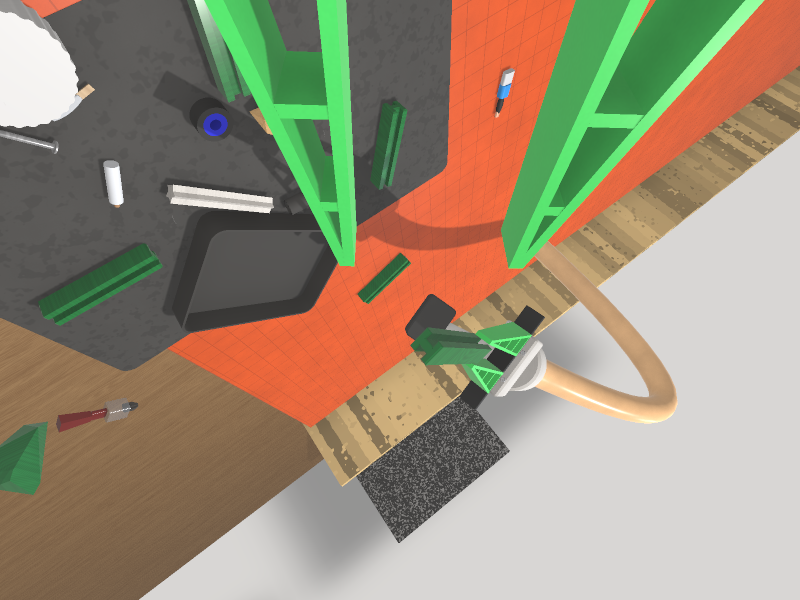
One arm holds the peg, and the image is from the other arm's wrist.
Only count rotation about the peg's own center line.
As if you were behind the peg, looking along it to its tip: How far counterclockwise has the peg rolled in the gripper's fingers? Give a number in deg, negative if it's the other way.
12
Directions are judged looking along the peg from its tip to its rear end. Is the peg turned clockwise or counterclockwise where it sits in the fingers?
clockwise
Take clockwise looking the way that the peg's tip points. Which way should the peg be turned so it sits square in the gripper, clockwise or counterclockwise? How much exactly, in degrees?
clockwise, 12 degrees
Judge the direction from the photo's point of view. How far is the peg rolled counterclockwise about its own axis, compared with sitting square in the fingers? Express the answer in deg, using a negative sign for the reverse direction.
-12
